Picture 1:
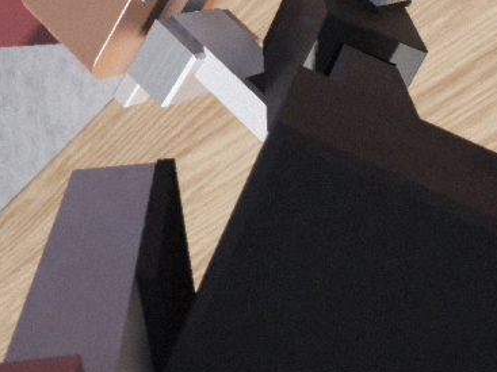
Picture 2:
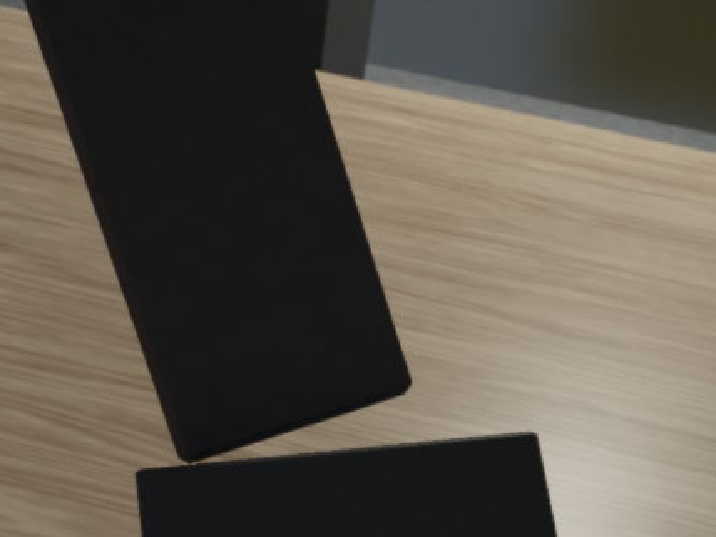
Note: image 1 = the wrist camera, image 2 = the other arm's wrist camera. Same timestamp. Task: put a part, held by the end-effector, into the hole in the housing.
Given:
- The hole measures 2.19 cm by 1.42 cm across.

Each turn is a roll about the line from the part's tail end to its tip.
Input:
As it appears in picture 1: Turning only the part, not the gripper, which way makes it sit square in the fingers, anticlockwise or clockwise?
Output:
Anticlockwise
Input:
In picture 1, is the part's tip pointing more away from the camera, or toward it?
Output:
Away
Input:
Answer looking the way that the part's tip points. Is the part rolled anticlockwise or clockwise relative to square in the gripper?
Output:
Clockwise
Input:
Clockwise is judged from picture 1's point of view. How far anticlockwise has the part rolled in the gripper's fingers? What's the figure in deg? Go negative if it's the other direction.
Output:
-28
